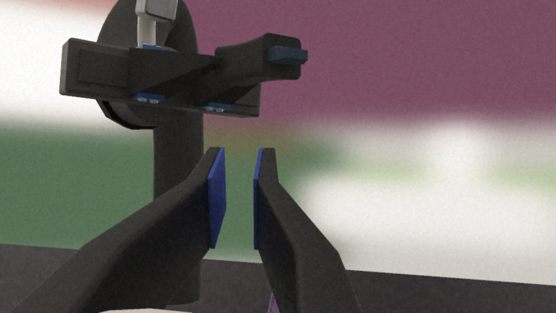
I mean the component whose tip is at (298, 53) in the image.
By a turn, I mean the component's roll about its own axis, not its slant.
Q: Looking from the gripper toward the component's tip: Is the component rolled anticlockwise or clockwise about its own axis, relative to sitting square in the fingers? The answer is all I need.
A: Clockwise
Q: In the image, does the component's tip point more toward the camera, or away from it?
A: Toward
